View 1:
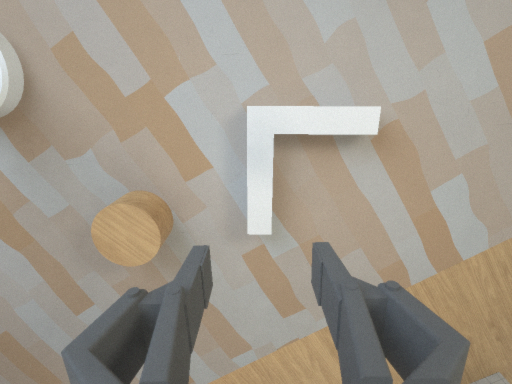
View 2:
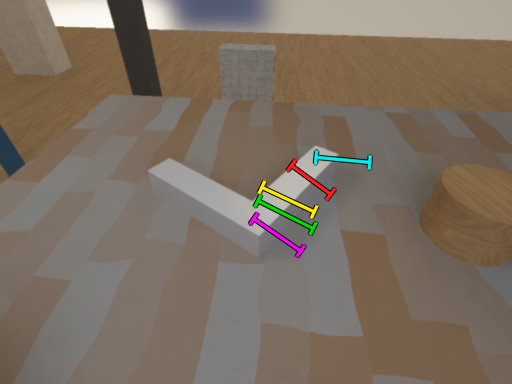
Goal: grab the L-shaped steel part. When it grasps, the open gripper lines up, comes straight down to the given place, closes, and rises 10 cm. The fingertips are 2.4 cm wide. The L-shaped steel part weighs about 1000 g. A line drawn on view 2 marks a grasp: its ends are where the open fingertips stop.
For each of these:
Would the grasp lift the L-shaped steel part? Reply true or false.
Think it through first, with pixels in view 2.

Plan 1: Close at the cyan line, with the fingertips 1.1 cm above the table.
Open fingertips: (316, 157) and (369, 162)
Way in: a finger hits the L-shaped steel part at (317, 146).
Answer: false
